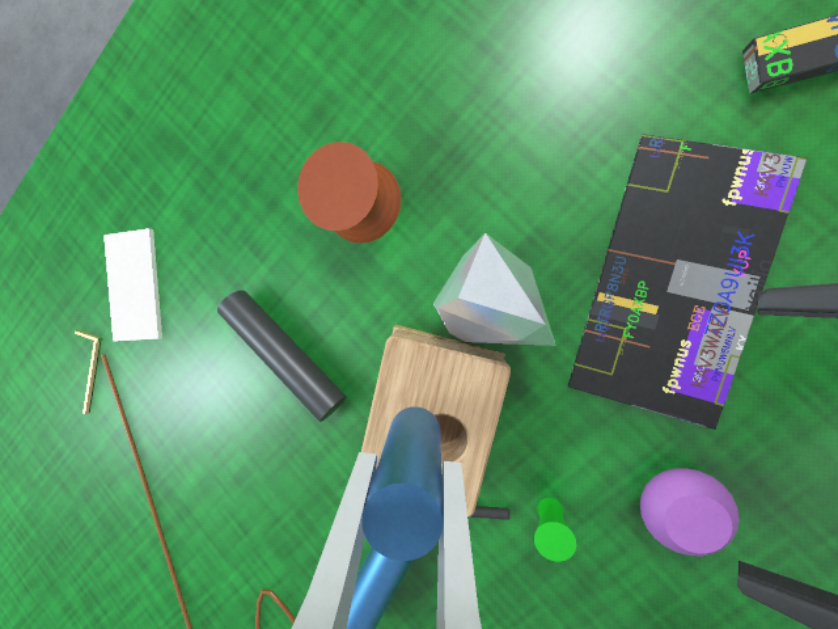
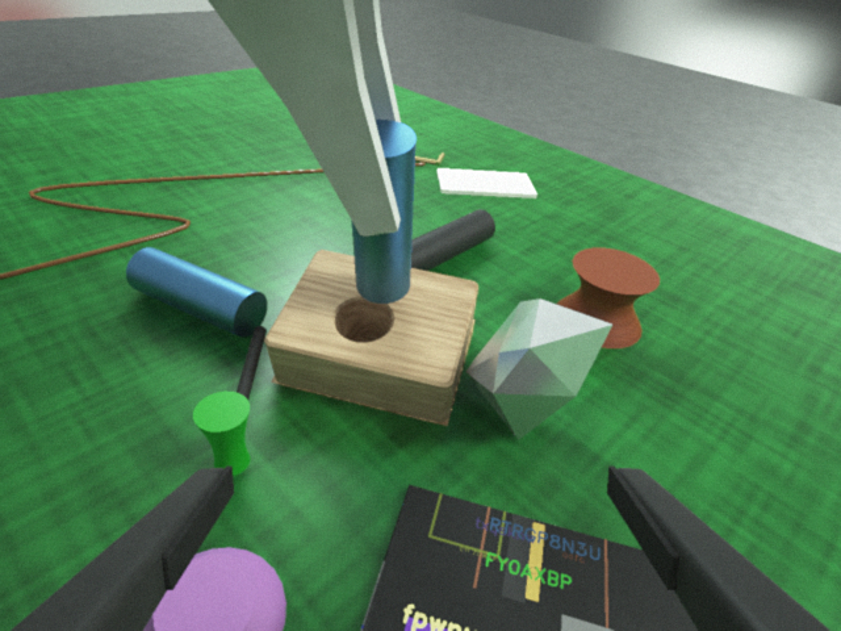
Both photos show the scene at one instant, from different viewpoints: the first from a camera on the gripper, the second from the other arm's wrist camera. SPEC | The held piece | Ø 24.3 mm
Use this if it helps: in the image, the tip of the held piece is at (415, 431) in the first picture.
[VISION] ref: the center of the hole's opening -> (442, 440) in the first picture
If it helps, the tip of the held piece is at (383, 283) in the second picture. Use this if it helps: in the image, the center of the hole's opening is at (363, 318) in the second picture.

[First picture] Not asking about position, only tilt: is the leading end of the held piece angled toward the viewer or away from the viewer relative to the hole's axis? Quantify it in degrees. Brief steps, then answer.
If it were straight, the held piece would be seen about 22° from end-on
It's seen about 21° from end-on
Its rear end leans 22 - 21 = 1° toward the viewer, so its leading end points away from the viewer
=> Away, 1°

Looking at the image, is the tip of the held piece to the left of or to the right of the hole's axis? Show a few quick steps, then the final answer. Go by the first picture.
Leading end at (415, 431), hole at (442, 440)
Gap along the axis ≈ 9.3 mm
Pushed straight in, it lands at (416, 424)
Its miss has a component of 27.3 px to the left
Scale that way ≈ 1.98 px/mm
Offset = 27.3 / 1.98 = 13.8 mm
=> Left

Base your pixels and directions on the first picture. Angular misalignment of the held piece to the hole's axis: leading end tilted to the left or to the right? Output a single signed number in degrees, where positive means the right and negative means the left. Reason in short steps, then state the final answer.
Leading end at (415, 431)
50 mm back along its center line: (407, 484)
If it were straight, that would be at (405, 484)
The difference has a component of 2.4 px to the right
At about 2.81 px/mm, that's 2.4 / 2.81 = 0.9 mm
Its rear end leans asin(0.9 / 50) = 1° that way, so its leading end points to the left
=> -1

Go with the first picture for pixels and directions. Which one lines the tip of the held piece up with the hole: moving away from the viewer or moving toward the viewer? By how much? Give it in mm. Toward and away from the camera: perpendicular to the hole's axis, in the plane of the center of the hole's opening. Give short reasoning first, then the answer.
The first picture: leading end at (415, 431), hole at (442, 440)
The second picture: leading end at (383, 283), hole at (363, 318)
Let g be the gap along the axis, d the offset away from the first picture's camera, and s the offset to the right in the first picture
s ≈ -13.8 mm
In the first picture it looks -3.8 mm out along the axis: 0.38 g + 0.92 d + 0.08 s = -3.8
In the second picture it looks 15.0 mm out along the axis: 0.66 g + 0.17 d - 0.73 s = 15.0
Solving: g = 9.2 mm, d = -6.7 mm
=> Away, 6.7 mm
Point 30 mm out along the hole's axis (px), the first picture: (442, 468)
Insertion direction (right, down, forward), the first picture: [0.06, -0.09, 0.99]
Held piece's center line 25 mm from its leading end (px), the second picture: (382, 241)
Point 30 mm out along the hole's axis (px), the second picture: (360, 269)
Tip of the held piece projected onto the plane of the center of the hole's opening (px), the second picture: (383, 298)

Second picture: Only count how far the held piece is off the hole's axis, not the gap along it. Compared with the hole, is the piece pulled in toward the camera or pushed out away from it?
Pushed out

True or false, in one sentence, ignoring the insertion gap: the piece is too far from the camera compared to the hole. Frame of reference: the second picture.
True, it is too far from the camera.
